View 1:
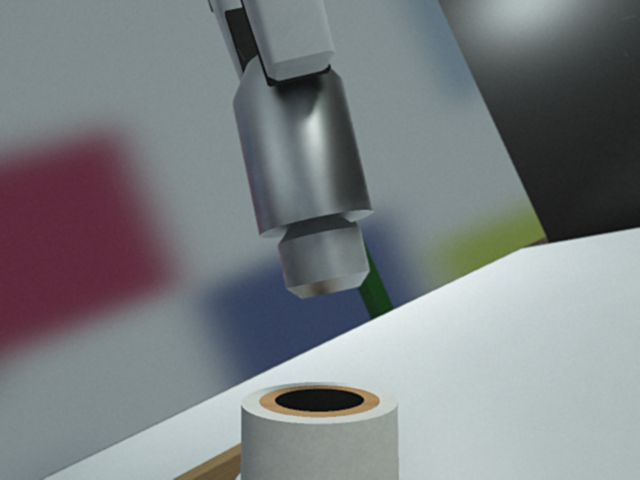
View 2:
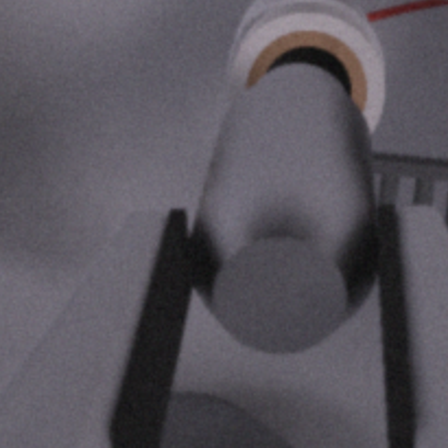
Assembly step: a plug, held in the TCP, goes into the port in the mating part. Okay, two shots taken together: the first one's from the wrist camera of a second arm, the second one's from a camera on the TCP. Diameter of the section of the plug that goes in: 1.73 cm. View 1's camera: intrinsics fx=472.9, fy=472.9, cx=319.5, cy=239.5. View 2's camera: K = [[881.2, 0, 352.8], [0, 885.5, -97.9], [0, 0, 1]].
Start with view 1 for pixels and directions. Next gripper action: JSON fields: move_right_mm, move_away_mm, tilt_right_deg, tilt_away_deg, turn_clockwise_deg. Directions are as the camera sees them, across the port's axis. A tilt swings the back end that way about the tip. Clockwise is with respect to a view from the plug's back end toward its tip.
{"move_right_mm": -2.3, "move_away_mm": -1.9, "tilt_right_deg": 12, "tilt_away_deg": -1, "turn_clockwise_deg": 0}
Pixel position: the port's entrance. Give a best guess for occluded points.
[319, 399]
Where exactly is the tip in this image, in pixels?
[330, 292]
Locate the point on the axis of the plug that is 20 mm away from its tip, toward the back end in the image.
[310, 196]
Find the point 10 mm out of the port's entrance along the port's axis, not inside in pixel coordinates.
[319, 347]
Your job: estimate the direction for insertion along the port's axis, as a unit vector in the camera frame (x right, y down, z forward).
[0.00, 1.00, -0.07]
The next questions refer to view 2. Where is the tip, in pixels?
[298, 105]
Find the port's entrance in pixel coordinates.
[306, 91]
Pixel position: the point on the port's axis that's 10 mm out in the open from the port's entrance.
[307, 104]
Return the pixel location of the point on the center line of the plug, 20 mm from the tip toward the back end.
[292, 167]
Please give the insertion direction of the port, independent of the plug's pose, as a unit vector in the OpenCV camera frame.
[-0.06, -0.03, 1.00]
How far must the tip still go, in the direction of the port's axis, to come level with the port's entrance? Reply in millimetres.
20.7 mm
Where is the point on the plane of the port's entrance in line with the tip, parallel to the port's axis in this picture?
[299, 77]
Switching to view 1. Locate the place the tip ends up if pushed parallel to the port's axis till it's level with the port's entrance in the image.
[331, 396]
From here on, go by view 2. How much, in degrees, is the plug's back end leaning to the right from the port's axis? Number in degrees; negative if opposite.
-3
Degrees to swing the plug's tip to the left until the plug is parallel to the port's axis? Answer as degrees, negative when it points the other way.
+3
